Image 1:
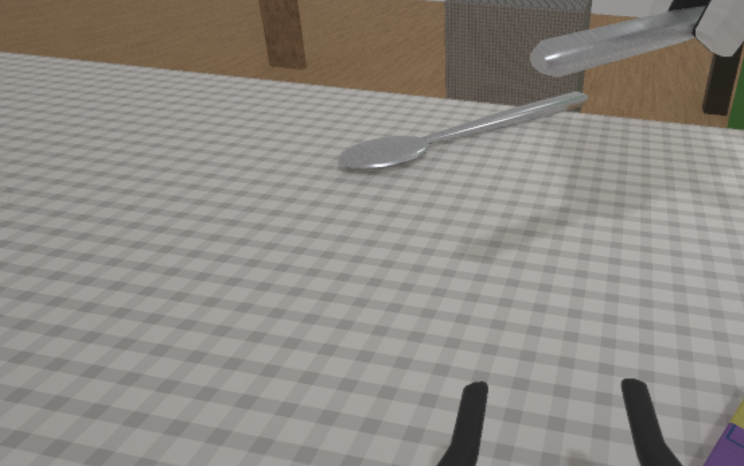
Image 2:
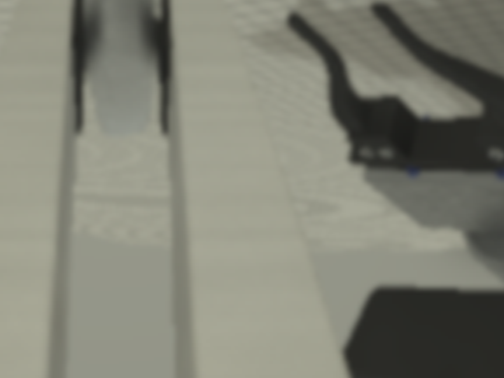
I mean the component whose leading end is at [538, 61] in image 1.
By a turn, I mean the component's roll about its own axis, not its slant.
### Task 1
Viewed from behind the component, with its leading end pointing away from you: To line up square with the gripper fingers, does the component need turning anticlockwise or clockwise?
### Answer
Clockwise

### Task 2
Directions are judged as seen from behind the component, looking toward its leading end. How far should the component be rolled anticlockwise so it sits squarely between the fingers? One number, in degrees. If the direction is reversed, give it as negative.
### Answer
-13

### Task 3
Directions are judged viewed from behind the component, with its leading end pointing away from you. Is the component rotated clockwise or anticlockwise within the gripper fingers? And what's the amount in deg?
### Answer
13° anticlockwise

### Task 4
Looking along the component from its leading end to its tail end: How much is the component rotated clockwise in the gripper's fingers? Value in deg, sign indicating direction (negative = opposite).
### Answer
+13
